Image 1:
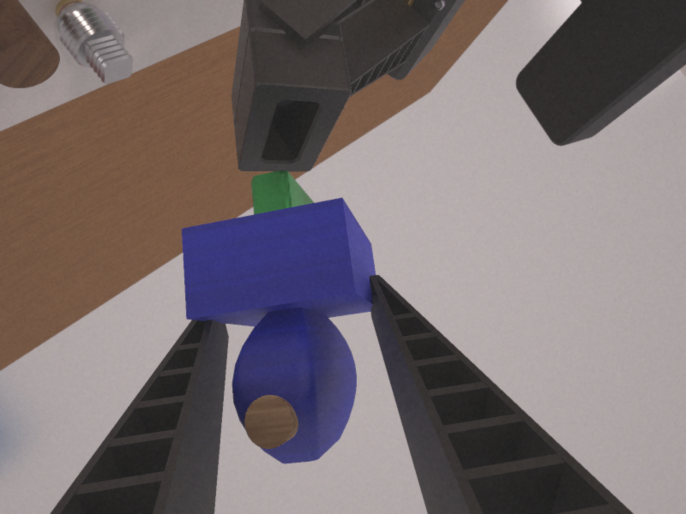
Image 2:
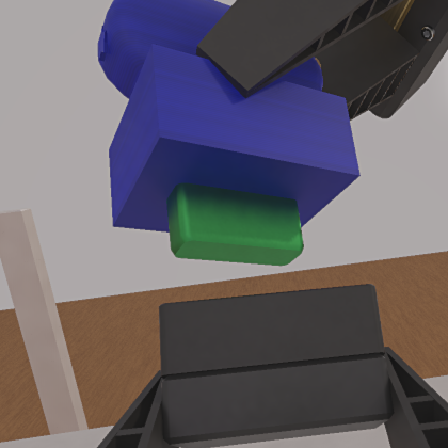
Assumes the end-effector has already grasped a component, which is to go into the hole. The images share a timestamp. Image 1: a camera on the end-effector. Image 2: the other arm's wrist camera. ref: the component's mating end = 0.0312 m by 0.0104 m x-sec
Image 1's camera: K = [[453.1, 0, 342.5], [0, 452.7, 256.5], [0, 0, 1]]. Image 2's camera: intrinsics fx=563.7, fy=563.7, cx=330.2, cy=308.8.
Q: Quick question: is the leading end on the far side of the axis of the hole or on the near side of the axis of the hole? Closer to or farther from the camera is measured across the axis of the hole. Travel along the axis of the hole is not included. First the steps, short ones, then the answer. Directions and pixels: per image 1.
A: Image 1: leading end at [286, 191], hole at [288, 136]
Image 2: leading end at [240, 254], hole at [271, 309]
Let g be the gap along the axis, d the offset away from image 1's camera, and s the offset to the right in image 1
s ≈ -2.7 mm
In image 1 it looks 15.5 mm out along the axis: 0.86 g + 0.5 d + 0.01 s = 15.5
In image 2 it looks -6.0 mm across the axis (right is positive): -0.97 d + 0.22 s = -6.0
Solving: g = 14.8 mm, d = 5.6 mm
Final answer: far side
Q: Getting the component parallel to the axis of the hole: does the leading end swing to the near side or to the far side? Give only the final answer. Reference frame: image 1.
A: far side
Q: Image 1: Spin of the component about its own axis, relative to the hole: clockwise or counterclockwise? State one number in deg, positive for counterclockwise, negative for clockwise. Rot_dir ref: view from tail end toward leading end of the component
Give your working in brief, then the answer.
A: Across its leading end, its midline runs from [270, 194] to [302, 188]
Matched to the hole, that would run from [269, 191] to [302, 191]
So it's rolled about 30° counterclockwise
Final answer: 30
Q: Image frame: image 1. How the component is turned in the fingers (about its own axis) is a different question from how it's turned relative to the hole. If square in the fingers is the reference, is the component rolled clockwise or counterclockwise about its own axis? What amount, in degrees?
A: 15° counterclockwise
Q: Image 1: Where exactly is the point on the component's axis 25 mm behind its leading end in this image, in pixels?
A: [295, 275]
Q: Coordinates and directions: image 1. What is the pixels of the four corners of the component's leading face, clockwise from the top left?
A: [250, 176], [286, 169], [315, 203], [286, 209]
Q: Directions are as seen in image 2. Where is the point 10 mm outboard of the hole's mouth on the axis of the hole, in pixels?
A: [267, 268]
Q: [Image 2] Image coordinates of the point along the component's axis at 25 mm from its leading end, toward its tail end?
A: [229, 162]
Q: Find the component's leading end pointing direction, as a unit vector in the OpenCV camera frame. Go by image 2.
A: [0.16, 0.95, -0.28]
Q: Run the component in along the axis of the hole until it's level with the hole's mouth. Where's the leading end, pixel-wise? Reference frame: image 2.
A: [245, 313]
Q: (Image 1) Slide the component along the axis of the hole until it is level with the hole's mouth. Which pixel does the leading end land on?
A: [280, 146]
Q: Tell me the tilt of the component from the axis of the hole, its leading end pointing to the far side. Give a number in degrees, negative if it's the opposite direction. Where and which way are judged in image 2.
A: 0
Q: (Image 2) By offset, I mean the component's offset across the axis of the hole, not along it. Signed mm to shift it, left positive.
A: -5.9 mm
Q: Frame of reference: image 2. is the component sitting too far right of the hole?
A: no
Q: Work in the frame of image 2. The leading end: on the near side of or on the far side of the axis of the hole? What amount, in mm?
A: 1.5 mm to the far side
